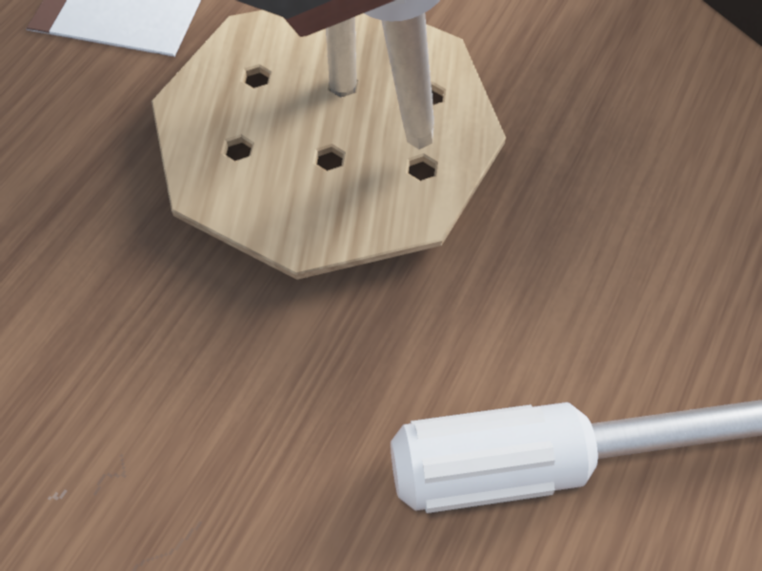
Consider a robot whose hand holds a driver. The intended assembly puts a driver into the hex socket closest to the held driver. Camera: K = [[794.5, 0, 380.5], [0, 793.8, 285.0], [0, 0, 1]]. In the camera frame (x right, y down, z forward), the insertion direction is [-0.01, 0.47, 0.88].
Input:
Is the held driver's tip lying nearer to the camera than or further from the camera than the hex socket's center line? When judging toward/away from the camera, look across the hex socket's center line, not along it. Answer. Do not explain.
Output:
further
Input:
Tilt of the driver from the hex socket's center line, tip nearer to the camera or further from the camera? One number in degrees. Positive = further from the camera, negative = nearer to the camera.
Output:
21.7
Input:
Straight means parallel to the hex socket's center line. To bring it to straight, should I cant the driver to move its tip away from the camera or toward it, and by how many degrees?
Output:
Tip toward the camera, 21.7°
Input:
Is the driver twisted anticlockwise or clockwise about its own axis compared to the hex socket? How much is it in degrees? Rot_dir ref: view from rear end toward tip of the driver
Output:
anticlockwise, 1.7°
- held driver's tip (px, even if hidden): [420, 135]
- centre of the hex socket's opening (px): [421, 167]
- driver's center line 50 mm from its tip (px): [408, 53]
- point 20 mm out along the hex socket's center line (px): [426, 115]
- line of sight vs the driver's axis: 17.6°
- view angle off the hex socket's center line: 36.6°
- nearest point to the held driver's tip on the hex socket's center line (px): [423, 149]
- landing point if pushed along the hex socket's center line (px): [418, 154]
